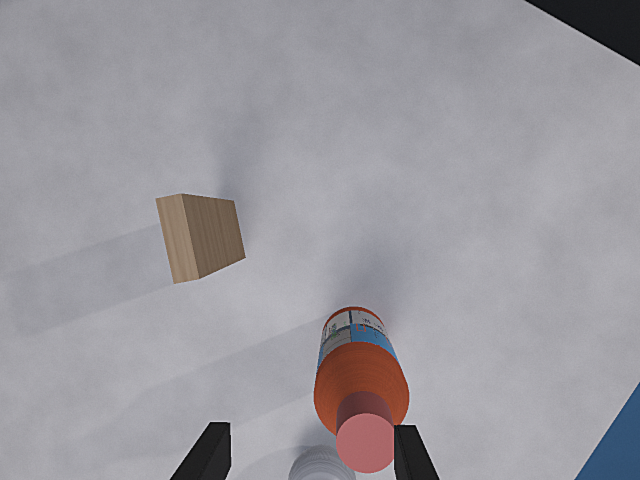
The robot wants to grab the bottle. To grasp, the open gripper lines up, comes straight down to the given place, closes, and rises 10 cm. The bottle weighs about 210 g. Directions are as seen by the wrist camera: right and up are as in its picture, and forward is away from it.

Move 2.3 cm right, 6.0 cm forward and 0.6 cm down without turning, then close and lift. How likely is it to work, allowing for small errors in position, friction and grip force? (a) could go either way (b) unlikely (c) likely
a
